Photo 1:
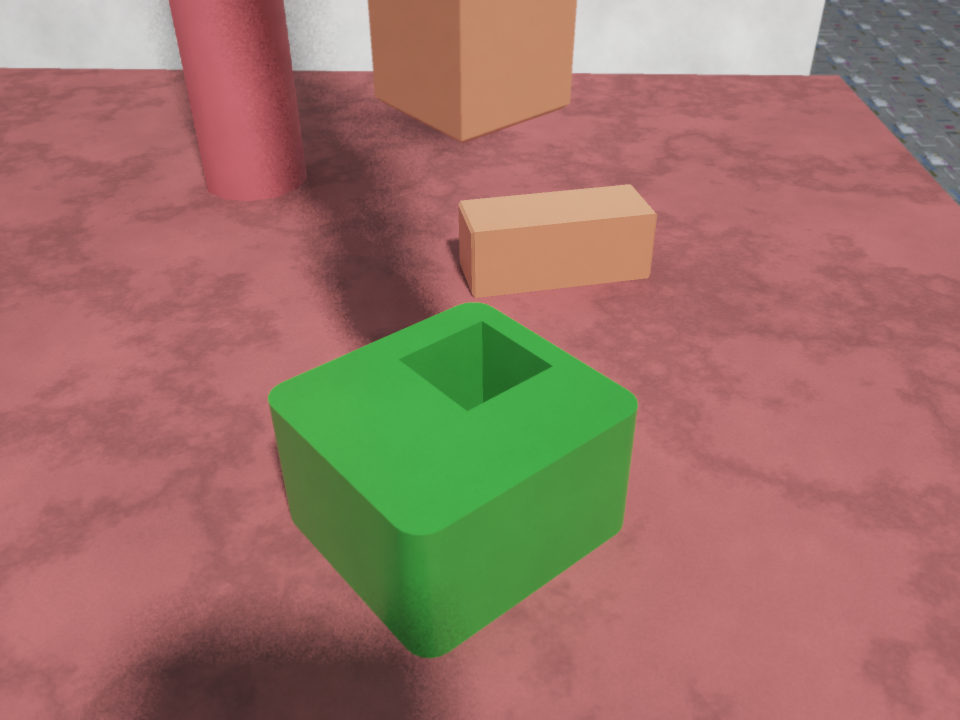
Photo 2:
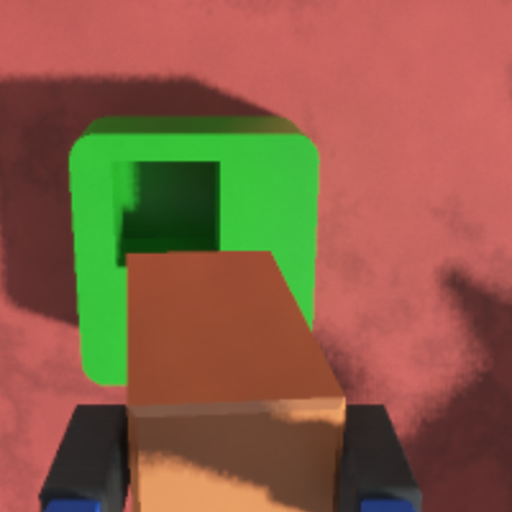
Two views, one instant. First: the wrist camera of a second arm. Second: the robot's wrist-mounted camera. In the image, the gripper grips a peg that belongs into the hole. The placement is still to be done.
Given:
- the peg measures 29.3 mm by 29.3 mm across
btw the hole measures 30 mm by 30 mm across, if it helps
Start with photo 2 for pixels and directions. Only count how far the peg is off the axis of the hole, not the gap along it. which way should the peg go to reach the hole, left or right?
left

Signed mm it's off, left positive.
-8 mm

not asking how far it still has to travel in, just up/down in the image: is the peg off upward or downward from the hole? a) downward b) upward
a

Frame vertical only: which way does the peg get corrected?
Toward the top

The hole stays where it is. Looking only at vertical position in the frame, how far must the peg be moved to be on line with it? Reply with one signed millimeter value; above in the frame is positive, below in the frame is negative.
+6 mm

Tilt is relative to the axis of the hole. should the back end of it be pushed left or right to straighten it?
left

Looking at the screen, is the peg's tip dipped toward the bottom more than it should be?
No
